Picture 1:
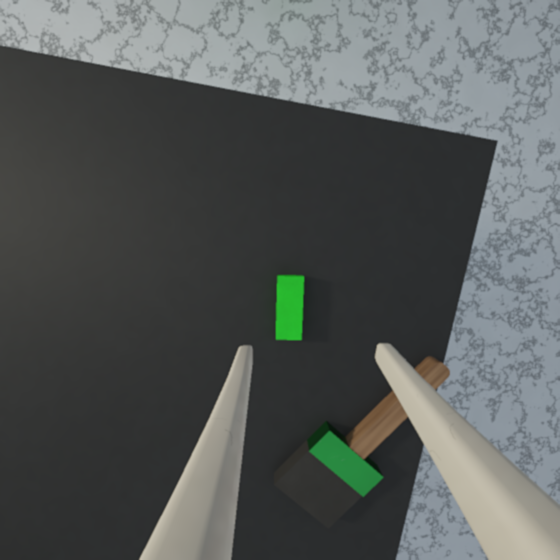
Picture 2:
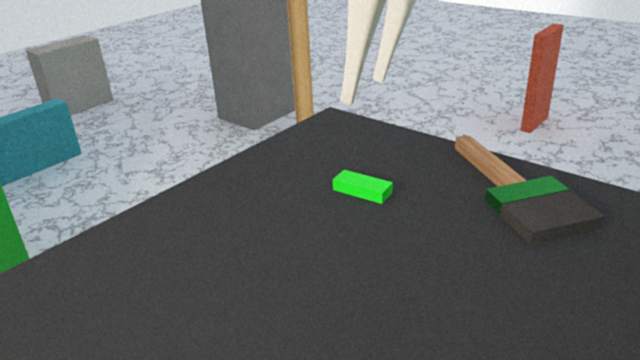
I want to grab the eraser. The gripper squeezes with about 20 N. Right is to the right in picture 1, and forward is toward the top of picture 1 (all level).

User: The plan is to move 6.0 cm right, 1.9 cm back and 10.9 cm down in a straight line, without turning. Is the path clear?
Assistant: No
